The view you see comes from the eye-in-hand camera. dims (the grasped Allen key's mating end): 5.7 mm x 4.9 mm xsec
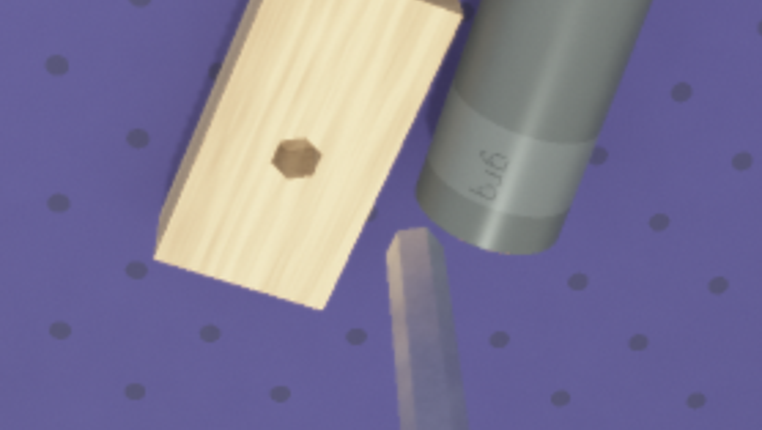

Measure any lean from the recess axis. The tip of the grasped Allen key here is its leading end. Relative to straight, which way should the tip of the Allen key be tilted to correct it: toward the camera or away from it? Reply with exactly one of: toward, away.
toward

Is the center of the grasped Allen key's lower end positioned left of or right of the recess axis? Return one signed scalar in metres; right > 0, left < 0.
0.012

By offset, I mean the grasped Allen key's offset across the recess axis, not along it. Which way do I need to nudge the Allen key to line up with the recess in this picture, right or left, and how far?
Left, 12 mm

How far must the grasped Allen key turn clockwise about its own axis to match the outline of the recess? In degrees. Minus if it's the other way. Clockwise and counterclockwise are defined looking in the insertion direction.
0

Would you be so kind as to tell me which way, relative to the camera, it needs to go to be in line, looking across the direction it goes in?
Away from the camera
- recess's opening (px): (296, 158)
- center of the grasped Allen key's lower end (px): (414, 248)
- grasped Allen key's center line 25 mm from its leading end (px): (431, 396)
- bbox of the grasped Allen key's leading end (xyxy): [387, 225, 441, 271]
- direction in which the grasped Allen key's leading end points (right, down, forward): [-0.10, -0.41, 0.91]
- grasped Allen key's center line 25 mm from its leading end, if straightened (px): (434, 405)
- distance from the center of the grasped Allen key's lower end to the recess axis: 0.013 m
